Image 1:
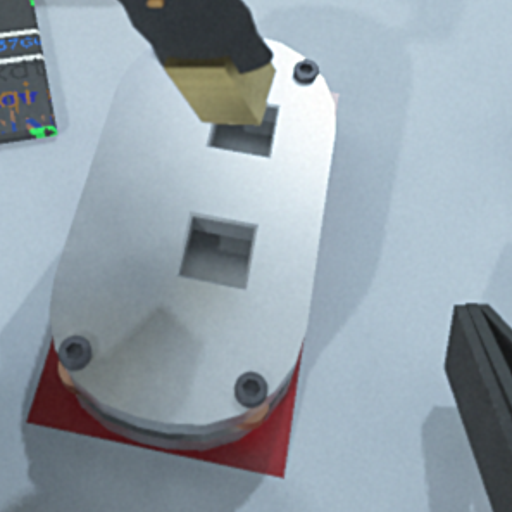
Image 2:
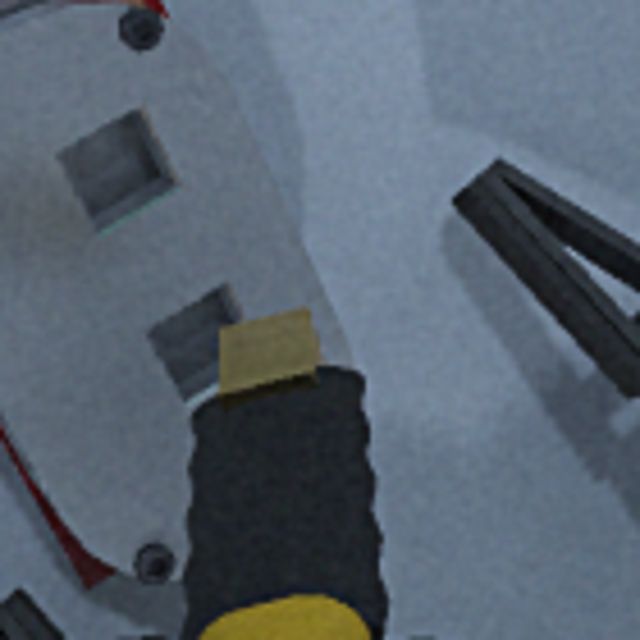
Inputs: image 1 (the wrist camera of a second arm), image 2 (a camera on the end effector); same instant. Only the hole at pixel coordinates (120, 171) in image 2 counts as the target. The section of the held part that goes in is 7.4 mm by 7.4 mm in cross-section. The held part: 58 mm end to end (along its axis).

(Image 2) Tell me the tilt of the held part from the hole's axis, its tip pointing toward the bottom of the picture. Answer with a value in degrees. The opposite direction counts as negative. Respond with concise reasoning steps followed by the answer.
Tip at (276, 352)
30 mm back along its center line: (282, 580)
If it were straight, that would be at (452, 490)
The difference has a component of 76.9 px toward the bottom of the picture
At about 13.69 px/mm, that's 76.9 / 13.69 = 5.6 mm
Its tail end leans asin(5.6 / 30) = 11° that way, so its tip points toward the top of the picture
Final answer: -11

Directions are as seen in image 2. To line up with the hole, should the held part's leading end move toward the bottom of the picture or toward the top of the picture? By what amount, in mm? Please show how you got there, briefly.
Tip at (276, 352), hole at (120, 171)
Gap along the axis ≈ 23.5 mm
Pushed straight in, it lands at (176, 274)
Its miss has a component of 109.1 px toward the bottom of the picture
Scale that way ≈ 10.46 px/mm
Offset = 109.1 / 10.46 = 10.4 mm
Final answer: Up, 10.4 mm

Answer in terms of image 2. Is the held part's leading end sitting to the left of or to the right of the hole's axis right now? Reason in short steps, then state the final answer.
Tip at (276, 352), hole at (120, 171)
Gap along the axis ≈ 23.5 mm
Pushed straight in, it lands at (176, 274)
Its miss has a component of 54.6 px right
Scale that way ≈ 10.33 px/mm
Offset = 54.6 / 10.33 = 5.3 mm
Final answer: Right

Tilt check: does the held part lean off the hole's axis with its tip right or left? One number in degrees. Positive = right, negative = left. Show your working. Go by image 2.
Tip at (276, 352)
30 mm back along its center line: (282, 580)
If it were straight, that would be at (452, 490)
The difference has a component of 153.9 px left
At about 13.55 px/mm, that's 153.9 / 13.55 = 11.4 mm
Its tail end leans asin(11.4 / 30) = 22° that way, so its tip points right
Final answer: 22
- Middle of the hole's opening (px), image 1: (244, 125)
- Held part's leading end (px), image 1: (240, 98)
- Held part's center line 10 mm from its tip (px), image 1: (205, 43)
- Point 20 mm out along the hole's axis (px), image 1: (252, 38)
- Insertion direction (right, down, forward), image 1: [-0.04, 0.60, 0.80]
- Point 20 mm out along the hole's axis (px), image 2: (199, 226)
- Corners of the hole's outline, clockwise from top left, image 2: (59, 155), (140, 109), (178, 187), (99, 233)
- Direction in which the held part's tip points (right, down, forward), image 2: [-0.02, -0.41, 0.91]
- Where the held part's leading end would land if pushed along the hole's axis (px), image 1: (232, 197)

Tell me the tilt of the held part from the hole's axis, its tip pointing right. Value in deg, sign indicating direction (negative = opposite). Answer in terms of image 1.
25
